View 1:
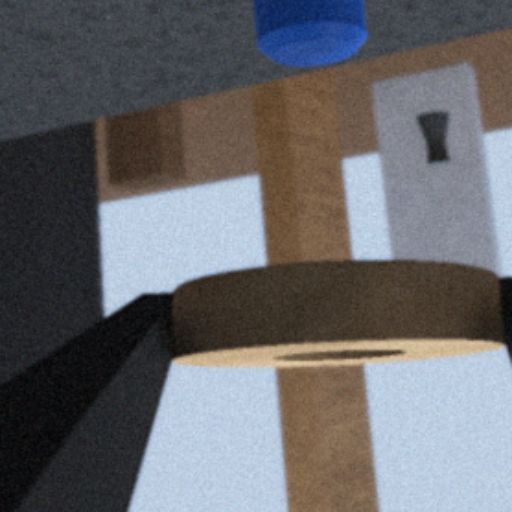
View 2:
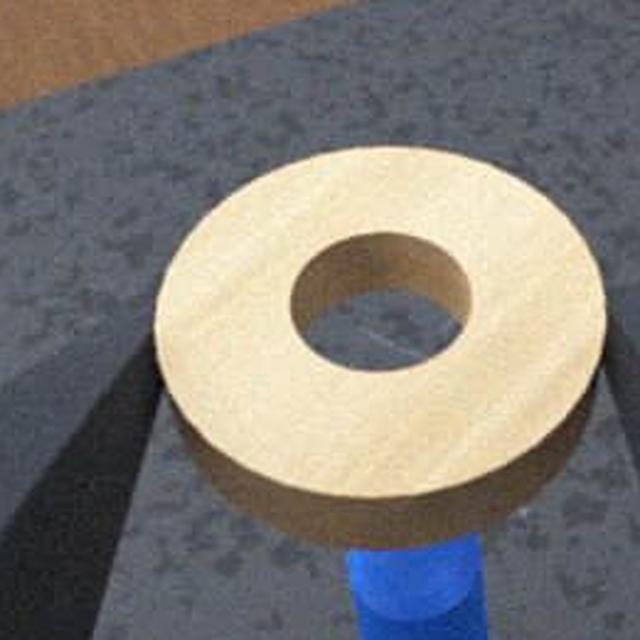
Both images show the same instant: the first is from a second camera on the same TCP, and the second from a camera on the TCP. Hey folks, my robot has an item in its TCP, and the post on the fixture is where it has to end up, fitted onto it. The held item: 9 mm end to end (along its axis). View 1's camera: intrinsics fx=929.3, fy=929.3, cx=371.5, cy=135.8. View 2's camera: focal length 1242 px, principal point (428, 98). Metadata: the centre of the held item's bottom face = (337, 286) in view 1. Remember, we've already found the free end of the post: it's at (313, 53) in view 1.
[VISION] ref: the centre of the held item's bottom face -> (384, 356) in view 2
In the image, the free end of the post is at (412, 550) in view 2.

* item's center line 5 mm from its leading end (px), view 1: (338, 325)
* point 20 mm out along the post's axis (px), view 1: (328, 197)
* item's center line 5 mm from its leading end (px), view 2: (382, 323)
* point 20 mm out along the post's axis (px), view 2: (395, 434)
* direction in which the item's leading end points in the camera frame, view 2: [0.01, 0.76, 0.65]
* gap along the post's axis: 31.8 mm
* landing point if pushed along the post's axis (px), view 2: (412, 551)
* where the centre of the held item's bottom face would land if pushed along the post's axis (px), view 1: (313, 53)

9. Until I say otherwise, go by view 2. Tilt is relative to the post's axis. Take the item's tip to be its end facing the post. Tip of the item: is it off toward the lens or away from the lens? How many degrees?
Away from the lens, 5.1°

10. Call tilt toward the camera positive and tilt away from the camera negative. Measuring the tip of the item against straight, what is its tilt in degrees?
-5.1°

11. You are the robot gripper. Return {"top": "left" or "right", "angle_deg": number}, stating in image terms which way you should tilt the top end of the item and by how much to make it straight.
{"top": "left", "angle_deg": 3.2}

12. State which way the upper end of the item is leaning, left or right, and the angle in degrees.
Right, 3.2 degrees
